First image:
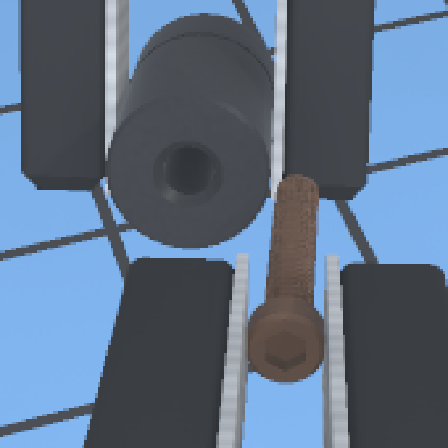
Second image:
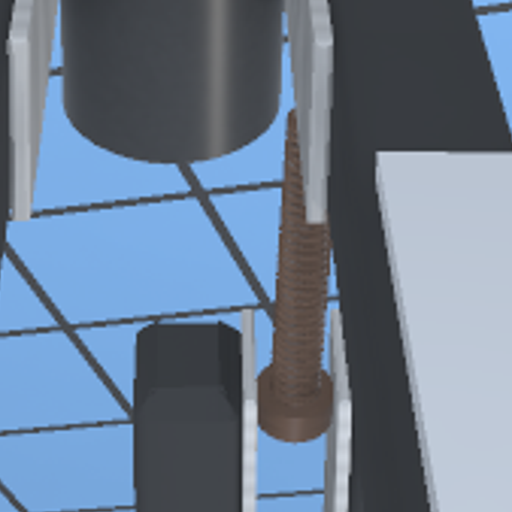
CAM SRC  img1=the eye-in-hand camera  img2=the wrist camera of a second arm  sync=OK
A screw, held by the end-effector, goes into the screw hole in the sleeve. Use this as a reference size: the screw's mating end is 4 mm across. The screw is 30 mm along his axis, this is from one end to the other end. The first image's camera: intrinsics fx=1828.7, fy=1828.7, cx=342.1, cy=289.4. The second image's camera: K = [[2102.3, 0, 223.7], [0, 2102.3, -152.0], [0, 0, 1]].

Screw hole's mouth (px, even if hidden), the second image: [171, 101]
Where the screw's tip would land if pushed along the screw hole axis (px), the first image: [297, 185]
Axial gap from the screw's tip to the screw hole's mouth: 1.9 mm
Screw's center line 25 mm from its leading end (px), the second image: [296, 372]
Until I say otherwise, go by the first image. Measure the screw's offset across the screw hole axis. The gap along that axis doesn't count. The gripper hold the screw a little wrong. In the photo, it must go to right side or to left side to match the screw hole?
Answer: Left side
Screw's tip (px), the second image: [314, 117]
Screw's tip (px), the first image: [297, 193]
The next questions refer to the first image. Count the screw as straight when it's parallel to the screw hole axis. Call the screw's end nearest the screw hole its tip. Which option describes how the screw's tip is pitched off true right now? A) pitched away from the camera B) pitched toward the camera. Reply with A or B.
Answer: B
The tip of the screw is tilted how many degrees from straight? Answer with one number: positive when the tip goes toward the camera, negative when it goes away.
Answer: +3°
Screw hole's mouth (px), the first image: [188, 174]
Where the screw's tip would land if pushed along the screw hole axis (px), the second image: [315, 95]
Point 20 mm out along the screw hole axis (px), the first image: [170, 258]
